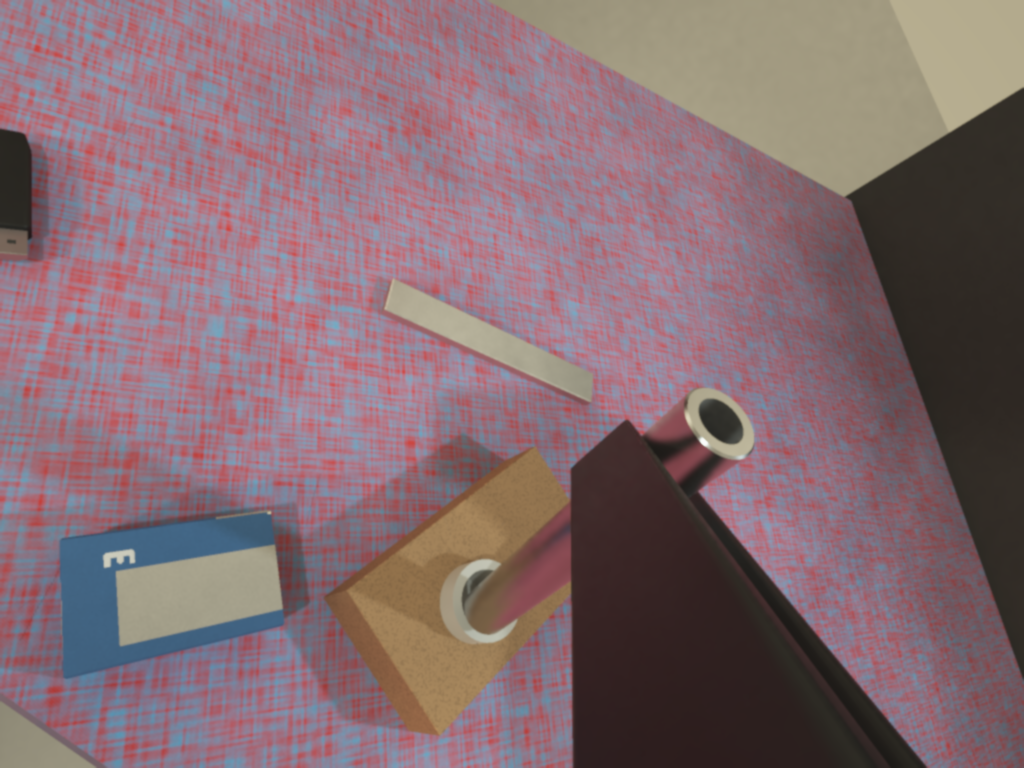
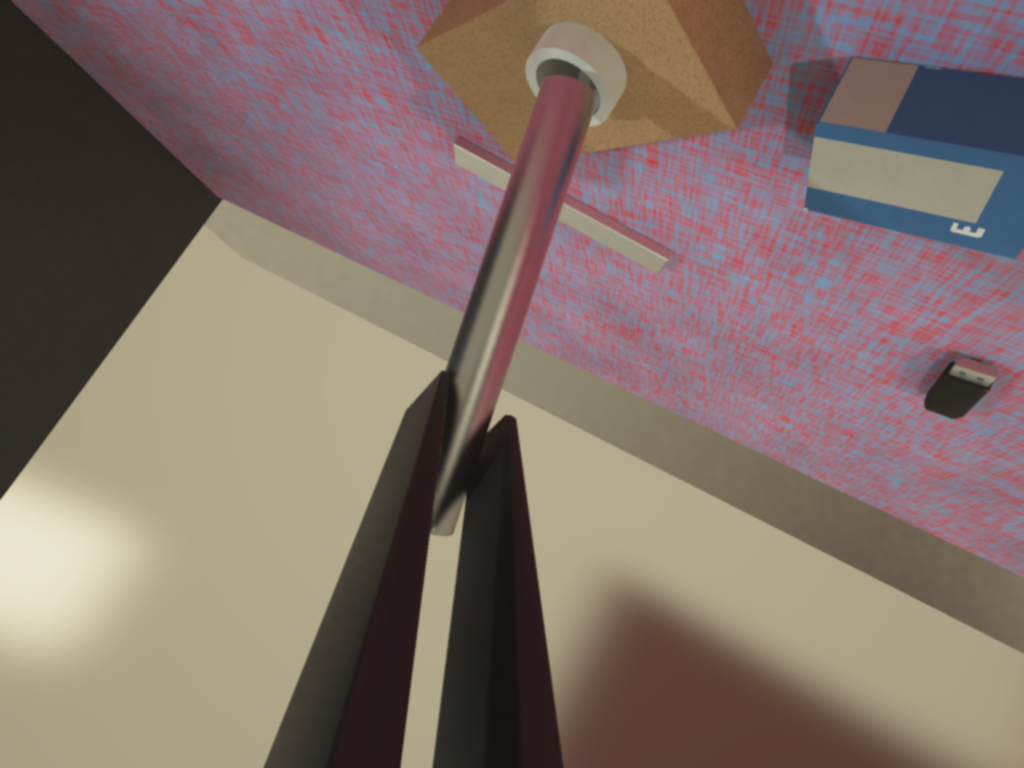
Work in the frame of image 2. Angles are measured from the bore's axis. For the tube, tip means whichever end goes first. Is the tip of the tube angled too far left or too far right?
Too far left
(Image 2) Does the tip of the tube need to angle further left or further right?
Further right
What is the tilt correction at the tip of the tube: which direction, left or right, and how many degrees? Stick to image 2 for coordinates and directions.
Right, 13°
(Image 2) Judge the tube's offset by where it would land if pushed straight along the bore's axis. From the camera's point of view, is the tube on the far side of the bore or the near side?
The near side
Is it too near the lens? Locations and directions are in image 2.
Yes
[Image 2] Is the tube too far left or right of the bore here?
right
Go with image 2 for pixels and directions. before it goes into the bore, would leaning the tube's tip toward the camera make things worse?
yes
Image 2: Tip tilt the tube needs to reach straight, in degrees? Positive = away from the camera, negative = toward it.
+7°
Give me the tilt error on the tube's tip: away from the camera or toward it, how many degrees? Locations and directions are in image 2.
Toward the camera, 7°
